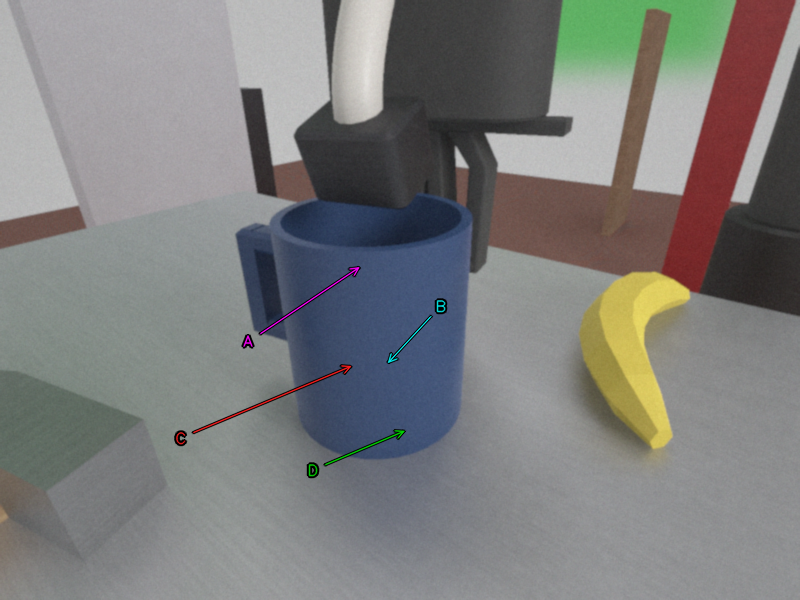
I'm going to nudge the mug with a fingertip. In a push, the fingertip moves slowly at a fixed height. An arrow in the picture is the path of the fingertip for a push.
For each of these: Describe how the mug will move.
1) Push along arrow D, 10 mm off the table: It slides, and turns counterclockwise by about 20° (seen from above).
